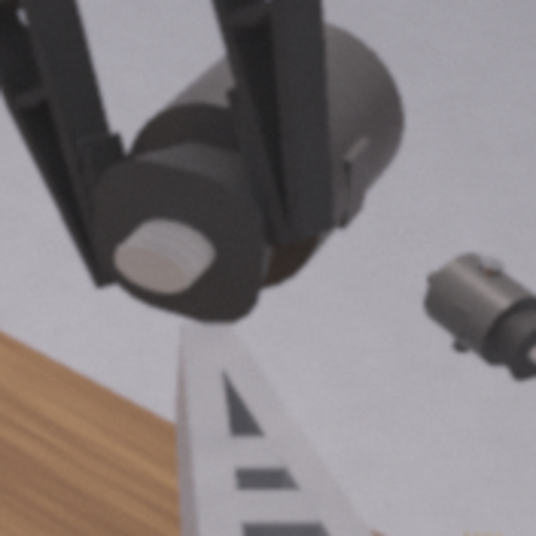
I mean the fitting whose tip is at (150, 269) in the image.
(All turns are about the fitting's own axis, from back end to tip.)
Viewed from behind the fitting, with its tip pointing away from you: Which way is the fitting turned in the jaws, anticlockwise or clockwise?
Anticlockwise

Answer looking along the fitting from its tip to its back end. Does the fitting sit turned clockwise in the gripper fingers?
Yes

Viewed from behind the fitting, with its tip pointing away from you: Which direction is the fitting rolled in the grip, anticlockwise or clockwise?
Anticlockwise

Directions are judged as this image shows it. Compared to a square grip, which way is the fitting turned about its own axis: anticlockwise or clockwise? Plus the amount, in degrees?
Clockwise, 30°
